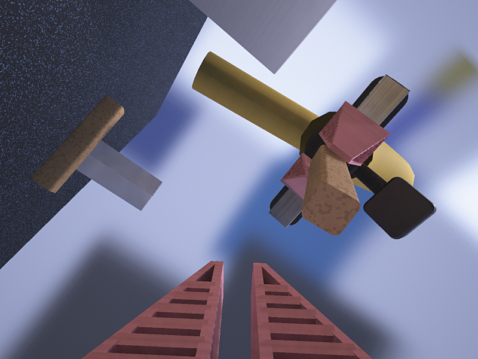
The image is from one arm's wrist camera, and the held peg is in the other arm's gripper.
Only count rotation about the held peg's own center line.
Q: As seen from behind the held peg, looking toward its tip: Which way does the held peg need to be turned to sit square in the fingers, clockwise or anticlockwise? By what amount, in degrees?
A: Anticlockwise, 7.8°

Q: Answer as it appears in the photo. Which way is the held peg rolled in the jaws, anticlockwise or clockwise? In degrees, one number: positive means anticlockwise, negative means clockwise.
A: +7.8

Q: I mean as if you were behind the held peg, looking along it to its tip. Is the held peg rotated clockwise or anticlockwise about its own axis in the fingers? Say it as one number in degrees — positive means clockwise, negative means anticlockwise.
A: +7.8

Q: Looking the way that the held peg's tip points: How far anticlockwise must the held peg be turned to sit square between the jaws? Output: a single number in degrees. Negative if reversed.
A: +7.8
